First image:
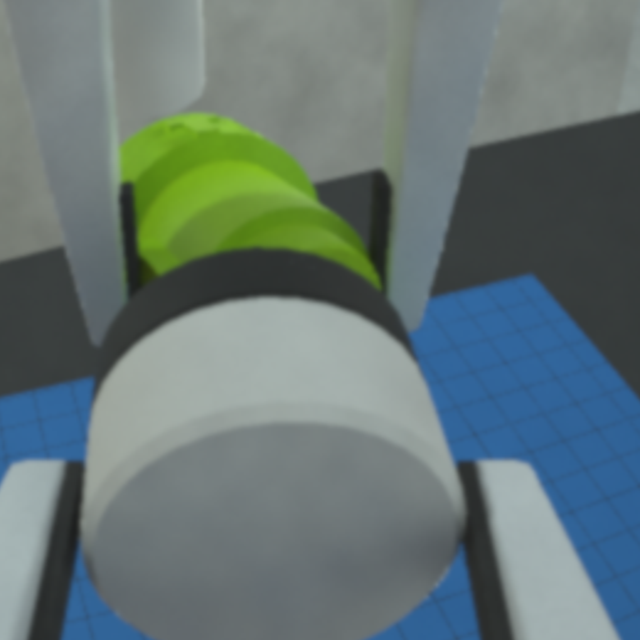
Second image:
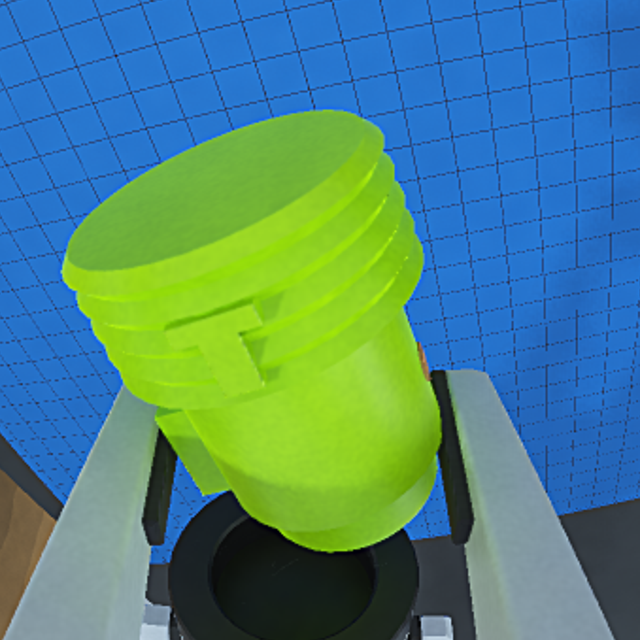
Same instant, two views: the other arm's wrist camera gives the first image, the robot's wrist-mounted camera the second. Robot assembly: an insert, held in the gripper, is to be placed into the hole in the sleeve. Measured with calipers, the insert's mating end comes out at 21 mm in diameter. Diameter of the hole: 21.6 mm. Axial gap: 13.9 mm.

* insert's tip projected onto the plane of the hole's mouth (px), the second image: [350, 548]
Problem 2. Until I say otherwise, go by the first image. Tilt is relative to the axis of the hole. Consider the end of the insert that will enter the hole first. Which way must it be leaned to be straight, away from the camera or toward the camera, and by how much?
Away from the camera, 4.9°
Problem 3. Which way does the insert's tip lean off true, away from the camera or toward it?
Toward
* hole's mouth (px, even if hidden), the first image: [255, 382]
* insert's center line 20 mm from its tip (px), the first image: [241, 265]
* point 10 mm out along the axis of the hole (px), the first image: [248, 326]
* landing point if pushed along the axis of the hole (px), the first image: [326, 403]
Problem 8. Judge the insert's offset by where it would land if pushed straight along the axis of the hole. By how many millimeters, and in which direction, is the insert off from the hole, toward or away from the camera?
4.3 mm away from the camera
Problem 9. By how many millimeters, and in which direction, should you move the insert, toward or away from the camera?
4.3 mm toward the camera
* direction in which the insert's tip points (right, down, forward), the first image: [0.43, 0.39, -0.82]
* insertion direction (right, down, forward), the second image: [0.01, 0.84, 0.55]
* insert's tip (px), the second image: [354, 486]
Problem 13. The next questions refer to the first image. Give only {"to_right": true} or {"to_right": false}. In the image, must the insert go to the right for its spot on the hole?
{"to_right": false}
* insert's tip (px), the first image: [310, 327]
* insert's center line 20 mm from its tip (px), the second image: [294, 360]
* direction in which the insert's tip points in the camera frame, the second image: [0.36, 0.85, 0.39]
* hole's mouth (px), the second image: [293, 569]
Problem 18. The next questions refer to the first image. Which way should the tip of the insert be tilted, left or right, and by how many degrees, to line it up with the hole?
Left, 21.3 degrees
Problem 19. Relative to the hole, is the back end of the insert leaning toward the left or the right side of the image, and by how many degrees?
Toward the left side, 21.3 degrees
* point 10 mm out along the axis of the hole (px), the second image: [291, 527]
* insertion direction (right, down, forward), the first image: [0.09, 0.55, -0.83]
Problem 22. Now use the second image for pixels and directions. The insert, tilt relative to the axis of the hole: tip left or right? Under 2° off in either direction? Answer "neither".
right
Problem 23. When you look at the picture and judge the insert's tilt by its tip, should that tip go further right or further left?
The tip should go further left.
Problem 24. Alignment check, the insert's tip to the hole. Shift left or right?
left
